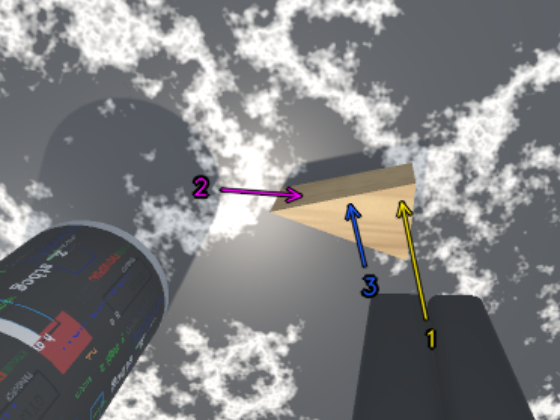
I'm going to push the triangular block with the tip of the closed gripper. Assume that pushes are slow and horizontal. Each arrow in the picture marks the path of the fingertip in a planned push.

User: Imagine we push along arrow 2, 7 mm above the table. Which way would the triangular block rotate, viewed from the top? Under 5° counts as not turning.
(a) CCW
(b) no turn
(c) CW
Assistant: b
